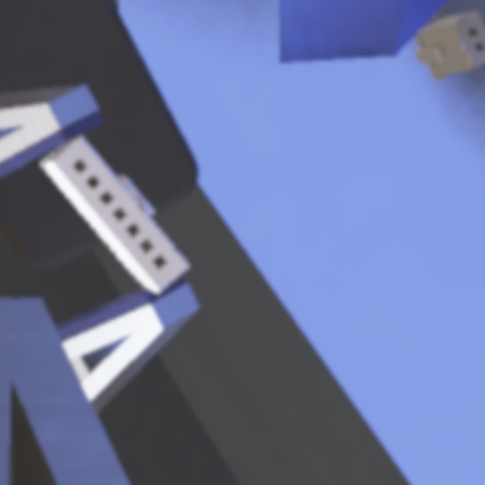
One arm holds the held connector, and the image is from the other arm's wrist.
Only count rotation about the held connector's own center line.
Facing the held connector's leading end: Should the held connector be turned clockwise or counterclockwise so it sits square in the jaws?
Clockwise
